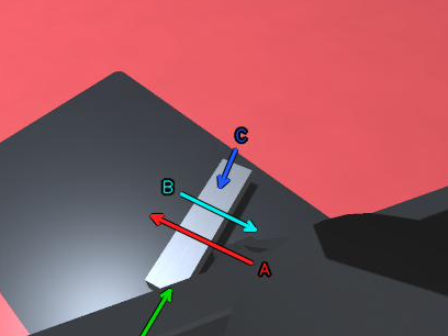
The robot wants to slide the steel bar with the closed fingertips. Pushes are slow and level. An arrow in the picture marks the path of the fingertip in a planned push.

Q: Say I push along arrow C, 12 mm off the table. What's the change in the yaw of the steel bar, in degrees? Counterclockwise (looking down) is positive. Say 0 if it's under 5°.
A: 0
